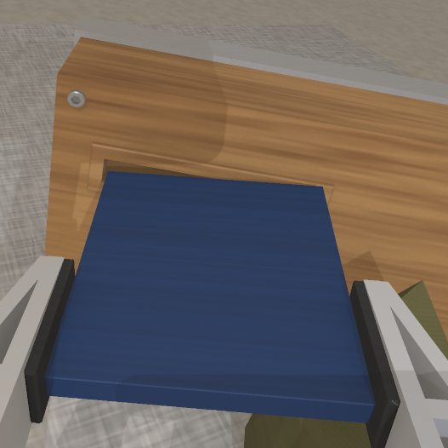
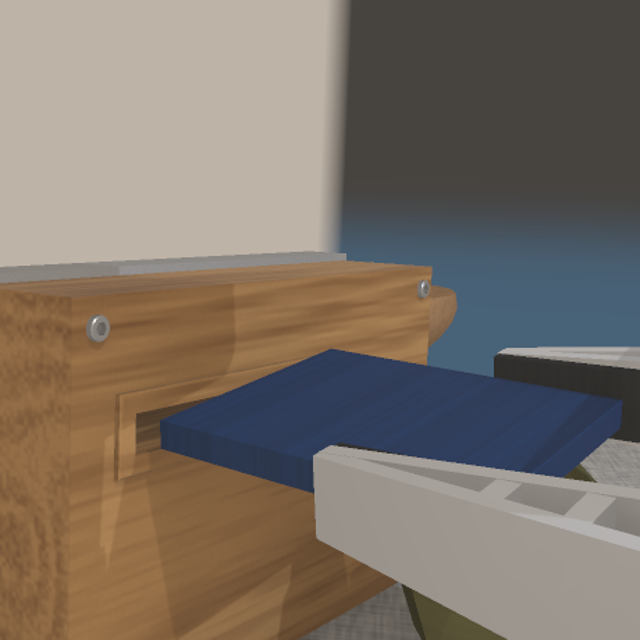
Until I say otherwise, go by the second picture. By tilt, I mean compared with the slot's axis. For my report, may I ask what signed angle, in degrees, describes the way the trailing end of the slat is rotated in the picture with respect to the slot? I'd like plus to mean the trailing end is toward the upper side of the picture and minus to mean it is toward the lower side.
-1.9°
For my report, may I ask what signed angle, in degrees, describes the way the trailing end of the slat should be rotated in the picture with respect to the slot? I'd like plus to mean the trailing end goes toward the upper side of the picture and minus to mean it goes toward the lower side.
+1.9°
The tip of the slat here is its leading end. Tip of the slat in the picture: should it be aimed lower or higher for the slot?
lower
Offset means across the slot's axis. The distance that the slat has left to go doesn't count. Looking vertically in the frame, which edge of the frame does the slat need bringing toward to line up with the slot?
The bottom edge
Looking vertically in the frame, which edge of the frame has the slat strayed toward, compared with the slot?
The top edge
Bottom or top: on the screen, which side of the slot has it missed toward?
top
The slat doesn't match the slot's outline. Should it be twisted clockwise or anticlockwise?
clockwise
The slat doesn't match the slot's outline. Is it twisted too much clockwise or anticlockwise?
anticlockwise
